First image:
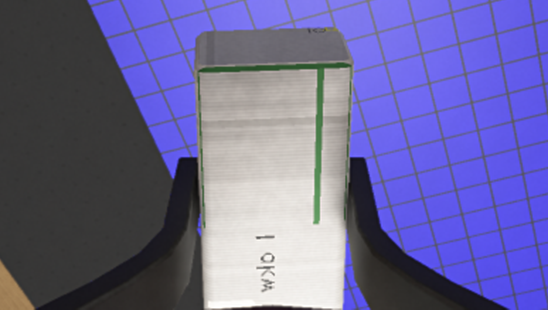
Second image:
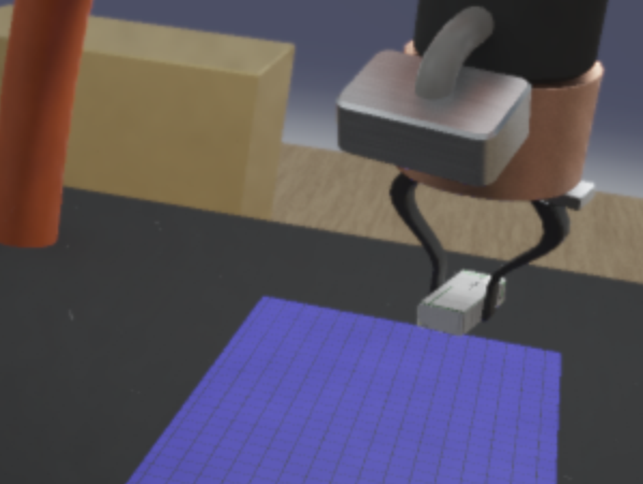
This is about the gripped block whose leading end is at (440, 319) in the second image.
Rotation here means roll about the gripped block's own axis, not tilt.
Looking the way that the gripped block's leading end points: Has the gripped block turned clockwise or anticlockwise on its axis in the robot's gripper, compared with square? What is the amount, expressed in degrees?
Clockwise, 4°
